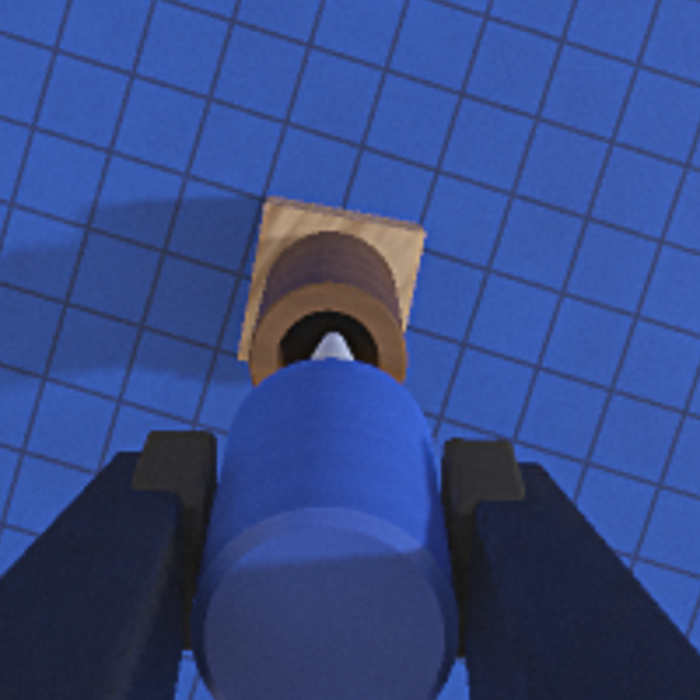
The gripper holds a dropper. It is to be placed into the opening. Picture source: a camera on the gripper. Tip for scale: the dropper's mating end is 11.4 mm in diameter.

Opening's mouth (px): (327, 361)
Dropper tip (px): (332, 343)
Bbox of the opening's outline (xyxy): [276, 310, 379, 411]
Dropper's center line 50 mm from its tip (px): (327, 514)
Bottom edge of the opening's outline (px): (328, 411)
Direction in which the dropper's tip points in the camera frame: [0.00, -0.30, 0.96]
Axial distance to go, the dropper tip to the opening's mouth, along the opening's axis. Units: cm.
Hard to tell from nearly end-on: about 2.6 to 5 cm. A look from the side would settle it.
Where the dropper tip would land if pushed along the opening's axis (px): (334, 270)
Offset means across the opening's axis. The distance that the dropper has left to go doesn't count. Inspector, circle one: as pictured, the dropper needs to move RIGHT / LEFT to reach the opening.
Left
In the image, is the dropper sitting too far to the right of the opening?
Yes
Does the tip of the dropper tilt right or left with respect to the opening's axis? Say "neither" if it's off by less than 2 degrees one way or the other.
neither
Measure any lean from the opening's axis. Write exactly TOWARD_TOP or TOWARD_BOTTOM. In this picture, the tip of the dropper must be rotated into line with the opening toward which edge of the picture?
TOWARD_BOTTOM
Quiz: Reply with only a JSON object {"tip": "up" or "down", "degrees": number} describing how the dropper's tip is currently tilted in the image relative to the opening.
{"tip": "up", "degrees": 3}
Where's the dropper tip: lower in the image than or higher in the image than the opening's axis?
Higher
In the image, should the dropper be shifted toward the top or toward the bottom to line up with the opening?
Toward the bottom
